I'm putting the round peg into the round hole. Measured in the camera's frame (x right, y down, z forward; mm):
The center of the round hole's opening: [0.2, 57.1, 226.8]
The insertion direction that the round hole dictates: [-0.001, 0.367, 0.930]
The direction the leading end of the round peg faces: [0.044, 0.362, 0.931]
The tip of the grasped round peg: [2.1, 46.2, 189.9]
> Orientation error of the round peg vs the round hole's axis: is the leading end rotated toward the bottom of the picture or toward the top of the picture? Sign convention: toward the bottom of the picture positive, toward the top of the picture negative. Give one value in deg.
0

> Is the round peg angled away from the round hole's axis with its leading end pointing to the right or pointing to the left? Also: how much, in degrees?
3° right

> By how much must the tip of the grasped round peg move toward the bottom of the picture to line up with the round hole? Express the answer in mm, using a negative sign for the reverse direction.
-3.4

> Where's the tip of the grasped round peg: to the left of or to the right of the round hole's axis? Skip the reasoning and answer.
right
